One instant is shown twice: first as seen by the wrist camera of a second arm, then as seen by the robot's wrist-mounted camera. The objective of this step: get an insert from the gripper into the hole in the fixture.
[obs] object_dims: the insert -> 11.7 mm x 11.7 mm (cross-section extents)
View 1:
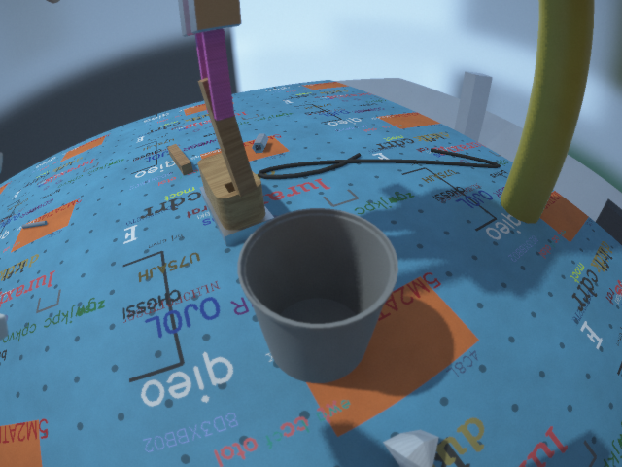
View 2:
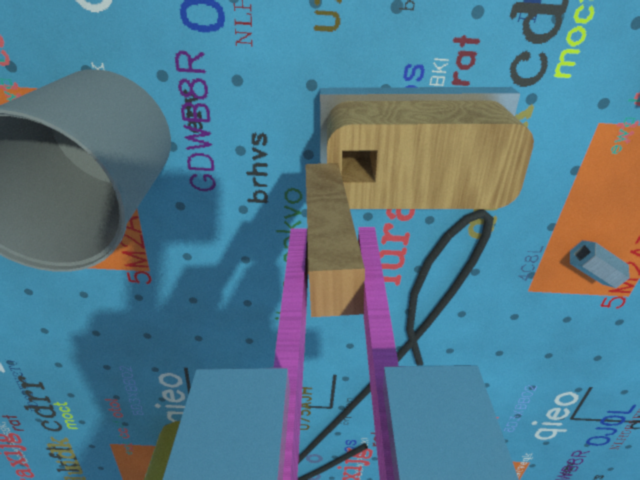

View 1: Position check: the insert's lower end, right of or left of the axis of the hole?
Right
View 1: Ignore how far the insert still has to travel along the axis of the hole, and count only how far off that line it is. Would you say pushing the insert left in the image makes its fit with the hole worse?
No
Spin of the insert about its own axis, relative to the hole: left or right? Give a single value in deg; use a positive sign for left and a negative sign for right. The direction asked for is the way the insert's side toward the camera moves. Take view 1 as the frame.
-2
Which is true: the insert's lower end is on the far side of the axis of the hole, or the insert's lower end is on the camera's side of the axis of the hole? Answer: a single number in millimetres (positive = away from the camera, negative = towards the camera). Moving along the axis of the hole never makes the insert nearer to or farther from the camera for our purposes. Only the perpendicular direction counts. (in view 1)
-12.1
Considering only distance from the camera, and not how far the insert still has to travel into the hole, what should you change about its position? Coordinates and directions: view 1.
Move it farther from the camera
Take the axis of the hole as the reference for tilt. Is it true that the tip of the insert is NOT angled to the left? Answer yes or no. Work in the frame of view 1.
yes
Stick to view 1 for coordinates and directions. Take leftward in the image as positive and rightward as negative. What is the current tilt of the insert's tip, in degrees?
-8°
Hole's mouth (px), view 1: (235, 185)
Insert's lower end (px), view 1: (245, 189)
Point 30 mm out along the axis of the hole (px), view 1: (227, 145)
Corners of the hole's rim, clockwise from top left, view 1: (224, 184), (240, 178), (246, 186), (229, 192)
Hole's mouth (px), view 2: (359, 167)
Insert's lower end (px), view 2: (322, 179)
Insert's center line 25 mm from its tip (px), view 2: (325, 205)
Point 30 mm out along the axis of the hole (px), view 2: (365, 208)
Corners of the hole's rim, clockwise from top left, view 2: (342, 150), (377, 150), (375, 182), (341, 182)
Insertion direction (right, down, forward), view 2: [0.01, -0.56, 0.83]
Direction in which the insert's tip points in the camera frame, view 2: [-0.04, -0.45, 0.89]
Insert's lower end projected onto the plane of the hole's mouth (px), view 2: (322, 175)
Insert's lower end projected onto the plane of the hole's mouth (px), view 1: (246, 192)
